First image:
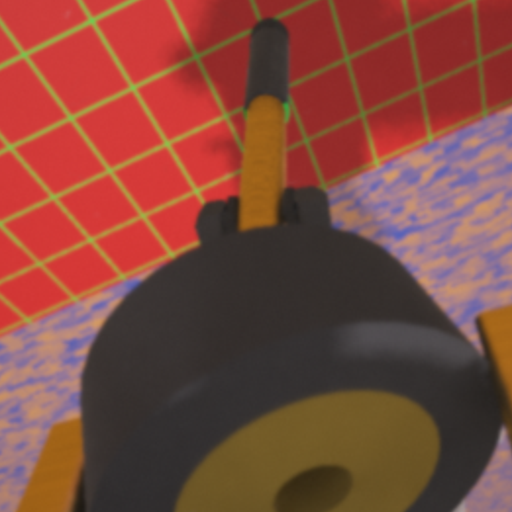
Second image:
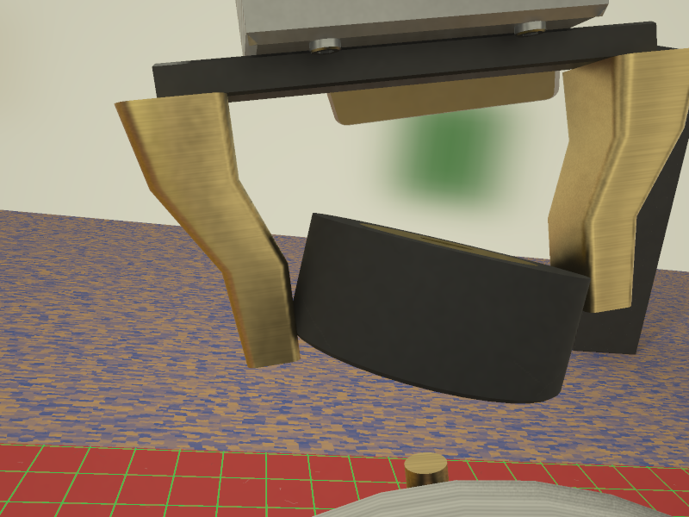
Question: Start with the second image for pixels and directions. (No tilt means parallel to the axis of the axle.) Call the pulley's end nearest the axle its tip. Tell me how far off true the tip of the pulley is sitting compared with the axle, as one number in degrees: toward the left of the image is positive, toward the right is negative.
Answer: 19°
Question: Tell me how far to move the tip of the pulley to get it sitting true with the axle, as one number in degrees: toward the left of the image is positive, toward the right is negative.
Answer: -19°
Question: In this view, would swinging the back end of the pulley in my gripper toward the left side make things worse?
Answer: No
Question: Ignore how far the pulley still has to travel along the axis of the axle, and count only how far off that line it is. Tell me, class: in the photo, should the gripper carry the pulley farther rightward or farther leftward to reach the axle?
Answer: It should carry it farther leftward.
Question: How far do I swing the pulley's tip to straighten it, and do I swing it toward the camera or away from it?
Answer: 6°, away from the camera
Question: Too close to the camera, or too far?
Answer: Too close.
